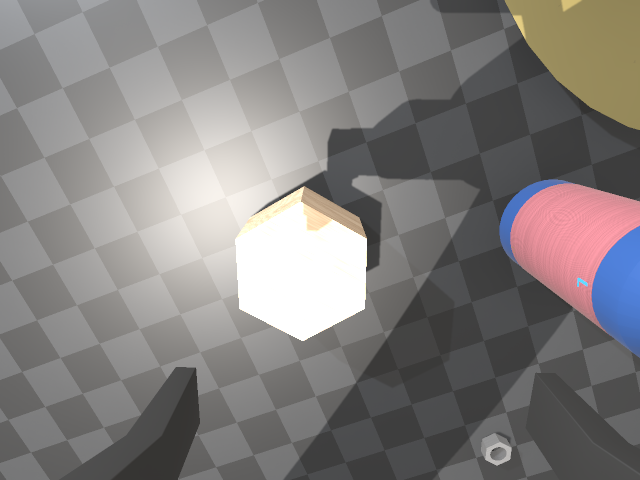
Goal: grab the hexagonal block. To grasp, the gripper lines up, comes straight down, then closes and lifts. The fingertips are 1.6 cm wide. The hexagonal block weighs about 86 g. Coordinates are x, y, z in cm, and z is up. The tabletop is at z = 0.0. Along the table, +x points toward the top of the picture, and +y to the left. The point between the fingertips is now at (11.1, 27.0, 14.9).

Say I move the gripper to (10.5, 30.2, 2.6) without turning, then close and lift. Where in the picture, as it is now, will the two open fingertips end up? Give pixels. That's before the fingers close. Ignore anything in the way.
(201, 256) and (356, 258)

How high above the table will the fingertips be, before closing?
2.6 cm

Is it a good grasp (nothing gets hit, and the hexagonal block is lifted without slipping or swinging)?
No

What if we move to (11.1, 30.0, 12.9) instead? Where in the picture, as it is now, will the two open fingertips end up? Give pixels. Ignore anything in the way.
(115, 350) and (394, 354)

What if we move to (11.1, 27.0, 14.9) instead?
(198, 396) and (530, 401)
